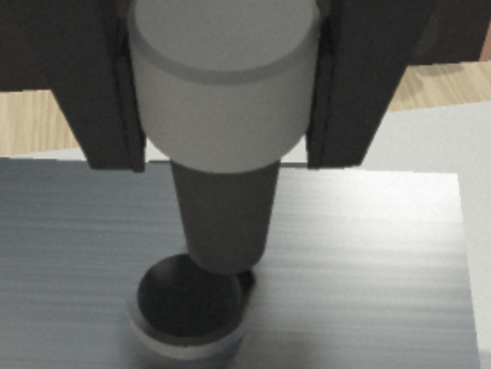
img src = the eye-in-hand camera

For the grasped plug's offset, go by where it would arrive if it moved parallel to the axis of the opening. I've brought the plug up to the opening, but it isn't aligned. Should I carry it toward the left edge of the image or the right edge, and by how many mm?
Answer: The left edge, 6.3 mm

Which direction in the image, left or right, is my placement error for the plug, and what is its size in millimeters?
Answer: Right, 6.3 mm

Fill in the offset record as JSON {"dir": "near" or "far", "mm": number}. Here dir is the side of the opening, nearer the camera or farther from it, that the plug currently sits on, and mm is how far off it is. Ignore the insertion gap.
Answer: {"dir": "far", "mm": 9.6}

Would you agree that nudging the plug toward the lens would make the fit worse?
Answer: No
